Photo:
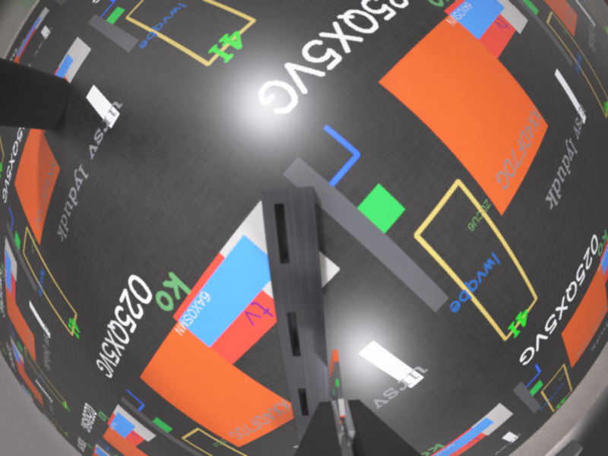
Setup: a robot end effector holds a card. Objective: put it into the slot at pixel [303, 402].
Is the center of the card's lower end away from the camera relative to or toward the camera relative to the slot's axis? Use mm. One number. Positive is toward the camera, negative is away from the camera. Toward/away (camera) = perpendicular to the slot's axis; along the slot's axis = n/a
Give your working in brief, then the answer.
Leading end at (332, 361), slot at (303, 402)
Gap along the axis ≈ 6.7 mm
Pushed straight in, it lands at (331, 353)
Its miss has a component of 49.0 px toward the camera
Scale that way ≈ 1.26 px/mm
Offset = 49.0 / 1.26 = 38.9 mm
Final answer: 38.9

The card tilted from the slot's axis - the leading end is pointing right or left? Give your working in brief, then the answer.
Leading end at (332, 361)
20 mm back along its center line: (336, 399)
If it were straight, that would be at (334, 390)
The difference has a component of 3.0 px right
At about 2.36 px/mm, that's 3.0 / 2.36 = 1.3 mm
Its tail end leans asin(1.3 / 20) = 4° that way, so its leading end points left
Final answer: left

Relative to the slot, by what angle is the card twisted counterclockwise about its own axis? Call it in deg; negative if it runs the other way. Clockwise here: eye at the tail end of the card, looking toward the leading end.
-6

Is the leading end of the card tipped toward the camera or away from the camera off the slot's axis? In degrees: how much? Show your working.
If it were straight, the card would be seen about 39° from end-on
It's seen about 62° from end-on
Its tail end leans 62 - 39 = 23° away from the camera, so its leading end points toward the camera
Final answer: toward, 23°

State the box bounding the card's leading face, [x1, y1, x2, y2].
[328, 349, 337, 372]
